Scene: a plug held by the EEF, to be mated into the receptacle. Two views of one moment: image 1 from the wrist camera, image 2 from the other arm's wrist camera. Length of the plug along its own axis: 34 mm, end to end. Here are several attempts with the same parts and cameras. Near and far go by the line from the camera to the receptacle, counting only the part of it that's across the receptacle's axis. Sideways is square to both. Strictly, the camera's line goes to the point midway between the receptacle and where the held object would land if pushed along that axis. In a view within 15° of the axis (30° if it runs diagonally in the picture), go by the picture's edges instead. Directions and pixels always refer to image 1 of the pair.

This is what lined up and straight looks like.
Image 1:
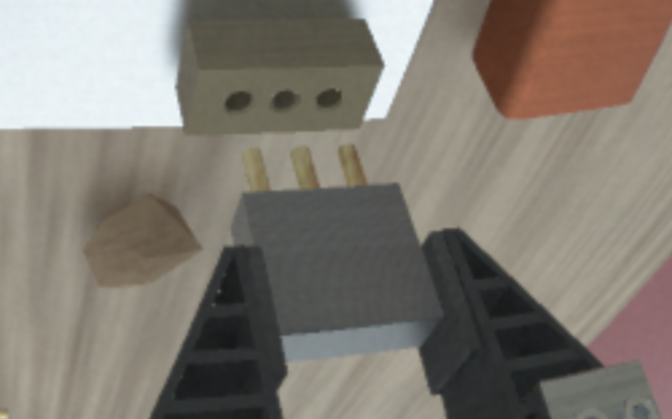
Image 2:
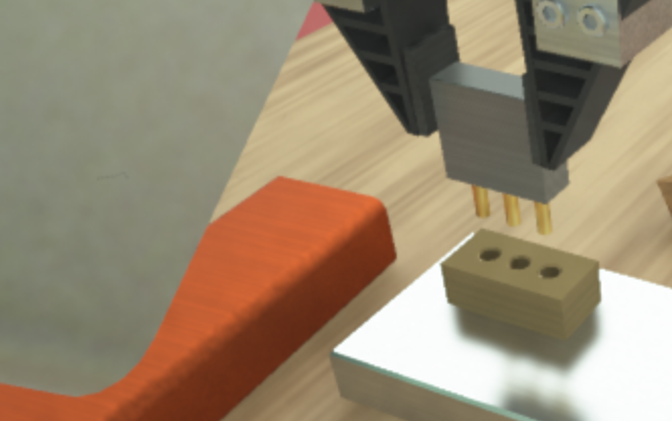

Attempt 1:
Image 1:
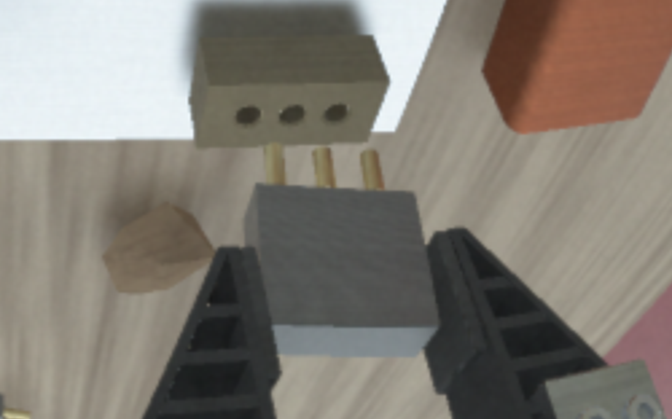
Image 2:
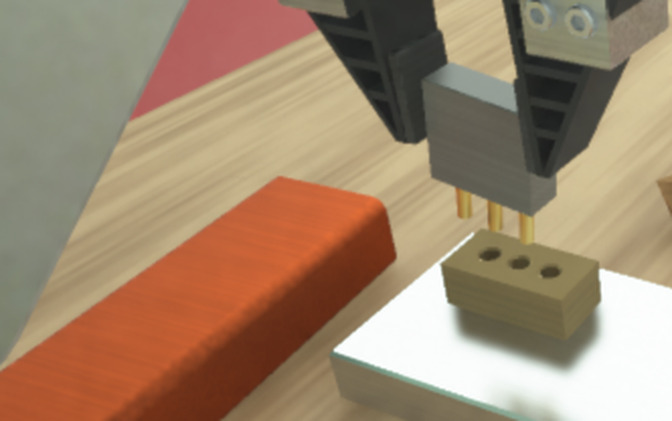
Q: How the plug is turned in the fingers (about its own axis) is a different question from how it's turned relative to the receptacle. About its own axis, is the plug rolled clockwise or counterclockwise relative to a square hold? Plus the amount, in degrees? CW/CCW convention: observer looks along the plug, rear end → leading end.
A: 0°
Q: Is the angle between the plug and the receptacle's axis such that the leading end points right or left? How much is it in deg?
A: 6° right
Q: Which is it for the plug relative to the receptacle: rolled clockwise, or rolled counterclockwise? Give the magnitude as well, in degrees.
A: 1° clockwise
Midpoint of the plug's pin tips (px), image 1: [321, 152]
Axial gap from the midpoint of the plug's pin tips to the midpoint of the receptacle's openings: 12 mm
